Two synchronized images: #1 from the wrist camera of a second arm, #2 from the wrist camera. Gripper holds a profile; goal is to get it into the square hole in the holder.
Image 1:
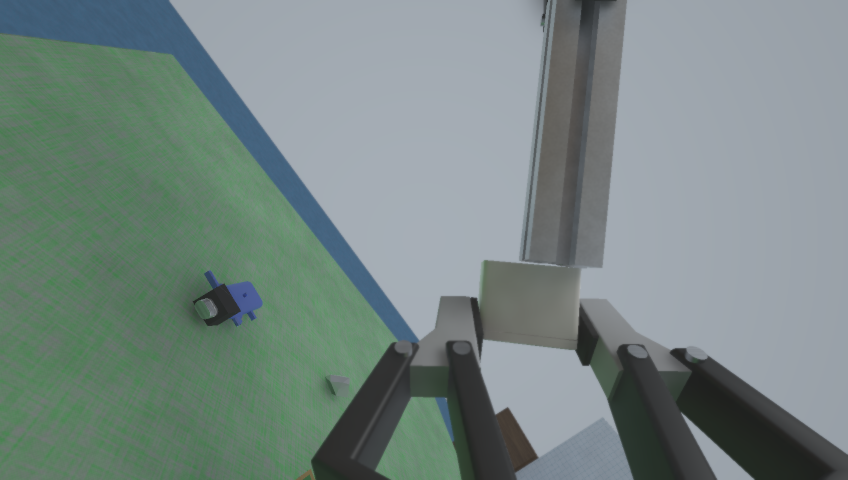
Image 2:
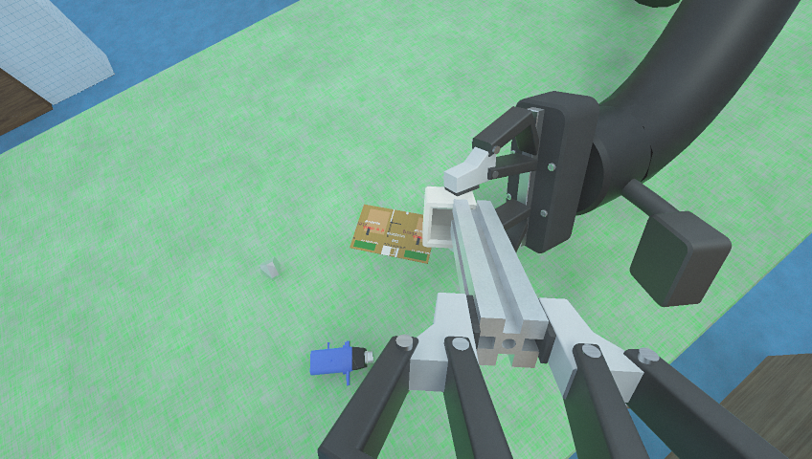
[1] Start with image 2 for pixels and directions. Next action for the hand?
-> Shift the profile 12.4 mm to the left and 4.4 mm away from the viewer. Then slide it straight in.
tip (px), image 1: (556, 264)
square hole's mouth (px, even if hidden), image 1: (525, 265)
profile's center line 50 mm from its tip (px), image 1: (571, 109)
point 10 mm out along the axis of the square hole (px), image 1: (527, 236)
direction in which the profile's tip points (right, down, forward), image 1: [-0.13, 0.99, -0.07]
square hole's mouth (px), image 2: (449, 226)
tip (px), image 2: (469, 216)
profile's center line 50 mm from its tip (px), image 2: (485, 266)
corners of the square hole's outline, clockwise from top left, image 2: (432, 209), (469, 211), (464, 242), (430, 240)
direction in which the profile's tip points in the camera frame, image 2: [0.04, -0.46, 0.89]
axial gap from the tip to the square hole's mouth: 0.8 mm
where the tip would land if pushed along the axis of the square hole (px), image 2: (469, 215)
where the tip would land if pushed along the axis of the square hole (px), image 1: (556, 266)

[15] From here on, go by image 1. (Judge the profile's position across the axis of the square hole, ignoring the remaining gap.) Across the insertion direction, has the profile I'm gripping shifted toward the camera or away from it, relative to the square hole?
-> It has shifted toward the camera.

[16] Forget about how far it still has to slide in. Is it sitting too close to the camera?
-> Yes
